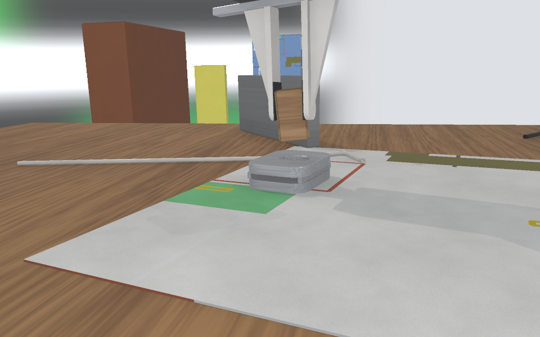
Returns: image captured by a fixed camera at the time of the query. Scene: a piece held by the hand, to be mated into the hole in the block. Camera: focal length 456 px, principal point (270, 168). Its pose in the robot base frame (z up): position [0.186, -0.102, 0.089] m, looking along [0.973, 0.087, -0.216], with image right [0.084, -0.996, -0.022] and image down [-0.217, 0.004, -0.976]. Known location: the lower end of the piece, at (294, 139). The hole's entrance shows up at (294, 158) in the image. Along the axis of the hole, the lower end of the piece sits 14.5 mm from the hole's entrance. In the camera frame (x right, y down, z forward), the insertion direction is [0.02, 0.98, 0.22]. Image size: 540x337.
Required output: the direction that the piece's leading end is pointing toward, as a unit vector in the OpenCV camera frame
[0.11, 0.96, 0.26]
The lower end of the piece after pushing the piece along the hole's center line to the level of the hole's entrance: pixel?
(294, 158)
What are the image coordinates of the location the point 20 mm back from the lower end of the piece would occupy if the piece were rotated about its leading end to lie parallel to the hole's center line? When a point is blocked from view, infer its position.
(294, 113)
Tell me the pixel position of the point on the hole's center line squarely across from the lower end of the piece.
(294, 139)
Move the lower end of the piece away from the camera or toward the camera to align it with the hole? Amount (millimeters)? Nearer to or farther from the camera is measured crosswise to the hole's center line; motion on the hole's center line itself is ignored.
Unclear from this view: probably between 9.0 mm toward and 8.0 mm away. A closer look or another angle would help.
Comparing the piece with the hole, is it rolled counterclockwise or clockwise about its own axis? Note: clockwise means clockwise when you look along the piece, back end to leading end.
counterclockwise
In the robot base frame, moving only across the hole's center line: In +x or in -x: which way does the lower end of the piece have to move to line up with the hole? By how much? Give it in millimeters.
Can't tell exactly from this view: somewhere between 6.0 mm -x and 11.0 mm +x. I'd look again from closer, or from another side.
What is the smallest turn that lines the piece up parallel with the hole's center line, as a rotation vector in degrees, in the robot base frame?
[5, 3, 0]
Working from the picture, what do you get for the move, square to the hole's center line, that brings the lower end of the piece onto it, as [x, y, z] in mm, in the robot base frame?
[0.1, -0.1, 0.0]
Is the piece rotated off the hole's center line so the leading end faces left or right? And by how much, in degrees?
right, 5 degrees
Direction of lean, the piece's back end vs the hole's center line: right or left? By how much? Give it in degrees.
left, 5 degrees
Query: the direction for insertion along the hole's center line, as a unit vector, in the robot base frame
[0.00, 0.00, -1.00]
